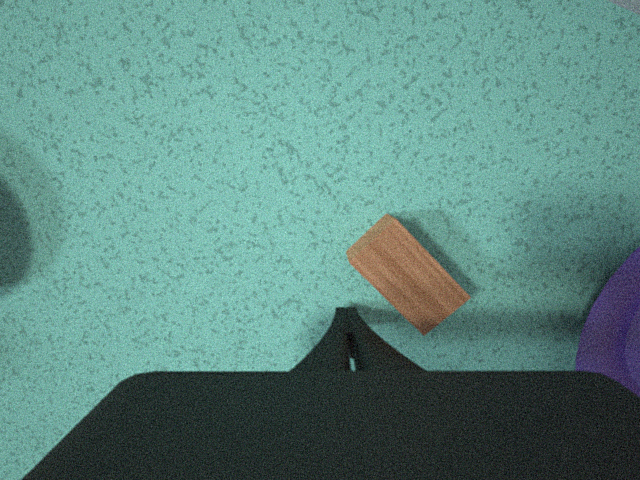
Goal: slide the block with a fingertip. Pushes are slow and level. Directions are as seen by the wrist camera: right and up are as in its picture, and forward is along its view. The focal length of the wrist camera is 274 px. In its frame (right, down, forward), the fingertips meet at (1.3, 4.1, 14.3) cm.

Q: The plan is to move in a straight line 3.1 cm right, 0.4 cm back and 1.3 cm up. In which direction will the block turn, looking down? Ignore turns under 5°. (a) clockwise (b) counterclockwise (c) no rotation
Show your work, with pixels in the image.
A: The push goes from (345, 318) to (408, 294).
In the image, it goes mostly right.
The center of mass is at (404, 273). Projected to the push's height, it's at (401, 269).
The push's line passes below the center of mass.
Pushing right, below the center of mass, turns it counterclockwise.
Answer: b

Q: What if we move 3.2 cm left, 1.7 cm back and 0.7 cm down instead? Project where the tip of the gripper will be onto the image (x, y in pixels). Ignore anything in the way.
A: (278, 345)
